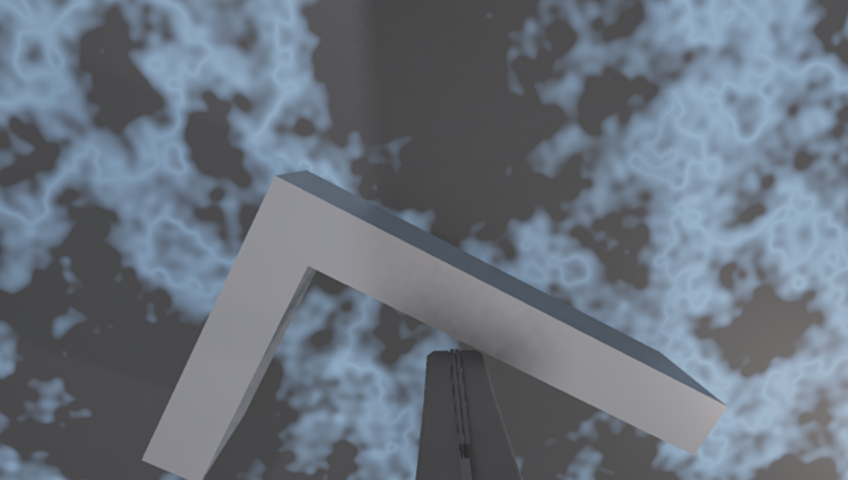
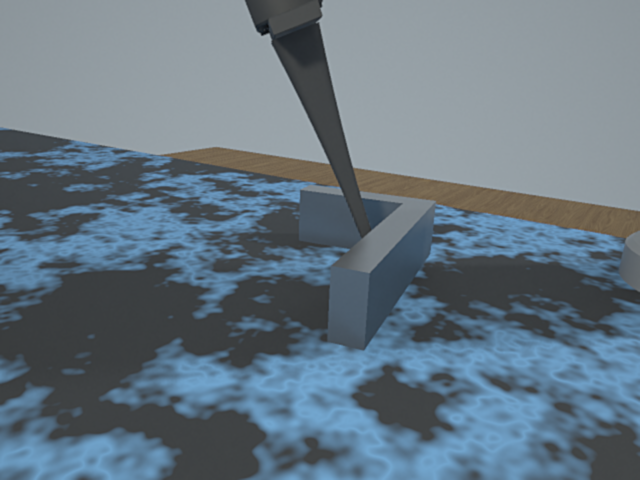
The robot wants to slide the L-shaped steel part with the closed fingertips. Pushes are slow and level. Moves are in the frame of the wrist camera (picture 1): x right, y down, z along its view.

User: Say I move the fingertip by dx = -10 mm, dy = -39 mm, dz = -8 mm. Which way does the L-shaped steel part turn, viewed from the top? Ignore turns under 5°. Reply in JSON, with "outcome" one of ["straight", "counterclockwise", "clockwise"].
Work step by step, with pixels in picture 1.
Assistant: The push goes from (454, 356) to (412, 199).
In picture 1, it goes mostly up.
The center of mass is at (405, 316). Projected to the push's height, it's at (405, 327).
The push's line passes right of the center of mass.
Pushing up, right of the center of mass, turns it counterclockwise.
Answer: {"outcome": "counterclockwise"}

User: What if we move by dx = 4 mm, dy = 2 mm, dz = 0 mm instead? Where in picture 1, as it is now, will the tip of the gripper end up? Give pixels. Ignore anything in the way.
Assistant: (469, 363)

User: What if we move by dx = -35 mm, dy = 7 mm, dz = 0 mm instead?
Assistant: (314, 383)
